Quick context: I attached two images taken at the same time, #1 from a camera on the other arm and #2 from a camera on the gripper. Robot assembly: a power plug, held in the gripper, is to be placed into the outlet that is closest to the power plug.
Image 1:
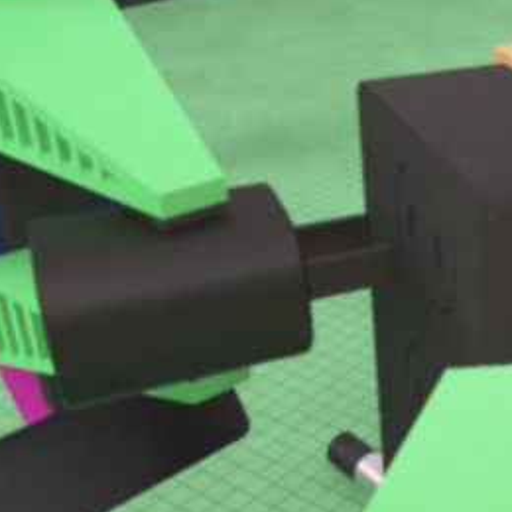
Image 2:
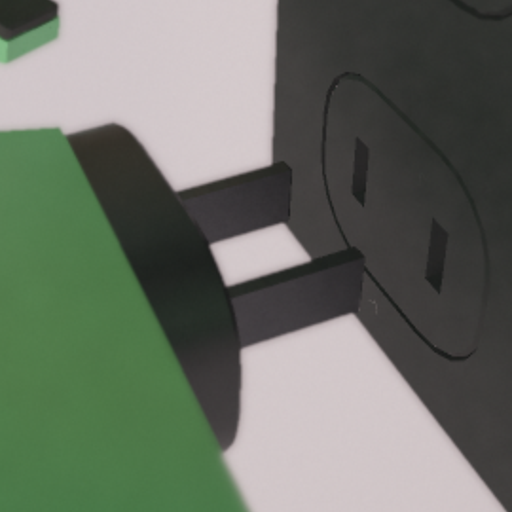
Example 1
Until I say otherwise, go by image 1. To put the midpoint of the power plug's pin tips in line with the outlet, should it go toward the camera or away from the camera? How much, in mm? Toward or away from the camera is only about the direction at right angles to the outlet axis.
0 mm

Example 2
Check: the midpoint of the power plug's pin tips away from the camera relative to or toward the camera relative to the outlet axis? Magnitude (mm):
0 mm

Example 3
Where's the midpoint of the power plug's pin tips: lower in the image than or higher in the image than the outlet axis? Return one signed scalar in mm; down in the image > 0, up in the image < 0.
0

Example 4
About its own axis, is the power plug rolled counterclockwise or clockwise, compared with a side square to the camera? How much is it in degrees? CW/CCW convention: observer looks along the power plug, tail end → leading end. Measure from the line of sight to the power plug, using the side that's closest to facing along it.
27° clockwise
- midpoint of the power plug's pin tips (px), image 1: [381, 246]
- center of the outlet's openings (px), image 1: [424, 237]
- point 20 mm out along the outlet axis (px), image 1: [303, 260]
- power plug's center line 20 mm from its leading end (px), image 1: [256, 271]
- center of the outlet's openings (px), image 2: [396, 212]
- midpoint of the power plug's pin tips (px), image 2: [323, 232]
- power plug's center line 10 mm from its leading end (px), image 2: [222, 262]
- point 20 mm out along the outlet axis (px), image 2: [196, 273]
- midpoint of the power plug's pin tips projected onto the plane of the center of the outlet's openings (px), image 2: [394, 210]
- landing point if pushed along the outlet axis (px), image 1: [424, 238]

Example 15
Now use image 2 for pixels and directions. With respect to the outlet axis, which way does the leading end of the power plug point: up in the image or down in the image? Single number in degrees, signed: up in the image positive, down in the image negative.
0
